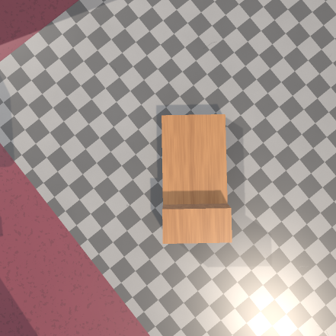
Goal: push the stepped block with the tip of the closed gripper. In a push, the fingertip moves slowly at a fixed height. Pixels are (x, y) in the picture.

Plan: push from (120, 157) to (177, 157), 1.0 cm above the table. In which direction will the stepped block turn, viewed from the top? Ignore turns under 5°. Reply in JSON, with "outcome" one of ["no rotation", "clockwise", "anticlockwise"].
{"outcome": "clockwise"}
